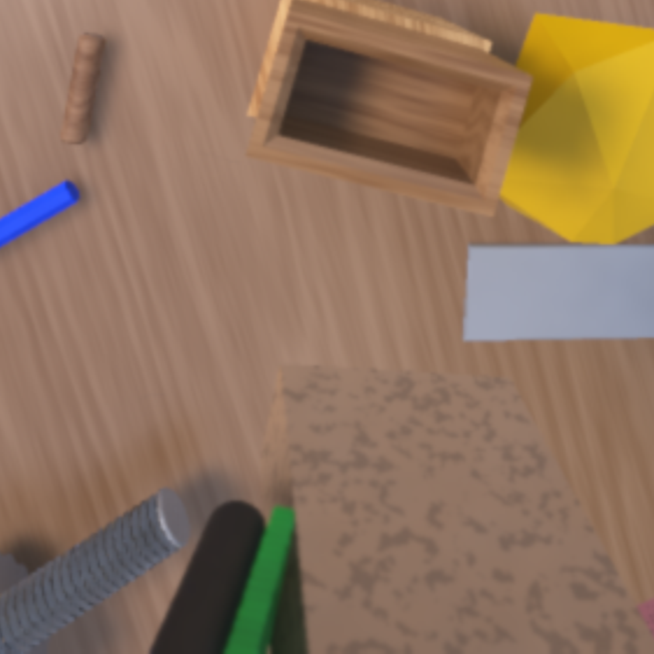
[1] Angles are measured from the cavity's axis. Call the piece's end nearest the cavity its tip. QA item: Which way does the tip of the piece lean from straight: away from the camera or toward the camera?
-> The tip leans 7° toward the camera.
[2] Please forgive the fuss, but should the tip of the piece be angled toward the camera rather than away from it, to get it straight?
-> No
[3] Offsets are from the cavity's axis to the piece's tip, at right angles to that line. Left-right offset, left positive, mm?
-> 13.0 mm
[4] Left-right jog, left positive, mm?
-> -13.0 mm
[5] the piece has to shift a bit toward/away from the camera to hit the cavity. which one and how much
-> toward, 29.3 mm
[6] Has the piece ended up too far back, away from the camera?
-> Yes
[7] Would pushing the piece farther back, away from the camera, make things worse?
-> Yes
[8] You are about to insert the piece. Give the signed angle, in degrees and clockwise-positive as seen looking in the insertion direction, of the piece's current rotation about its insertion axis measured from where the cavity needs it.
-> -5°
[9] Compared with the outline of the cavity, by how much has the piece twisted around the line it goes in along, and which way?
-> Anticlockwise, 5°.
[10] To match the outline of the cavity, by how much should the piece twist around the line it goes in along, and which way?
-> Clockwise, 5°.
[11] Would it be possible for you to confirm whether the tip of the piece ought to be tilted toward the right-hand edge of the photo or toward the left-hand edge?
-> It ought to be tilted toward the right-hand edge.
